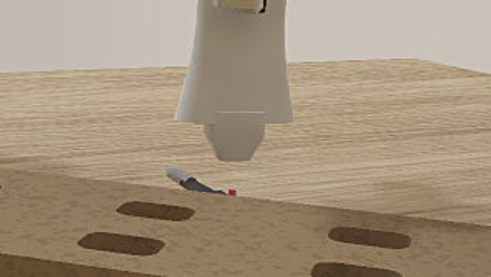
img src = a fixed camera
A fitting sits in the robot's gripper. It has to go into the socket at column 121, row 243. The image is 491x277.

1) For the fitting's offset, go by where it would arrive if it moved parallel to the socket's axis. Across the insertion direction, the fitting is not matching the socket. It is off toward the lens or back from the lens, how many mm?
Back from the lens, 78.9 mm.

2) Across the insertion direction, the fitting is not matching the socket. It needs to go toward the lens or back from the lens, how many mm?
Toward the lens, 78.9 mm.

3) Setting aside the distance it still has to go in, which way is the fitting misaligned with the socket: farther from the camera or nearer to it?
Farther

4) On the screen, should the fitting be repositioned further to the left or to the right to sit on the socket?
It should be repositioned further to the left.

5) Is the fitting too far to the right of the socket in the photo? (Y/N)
Y

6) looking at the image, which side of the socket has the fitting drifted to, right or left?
right
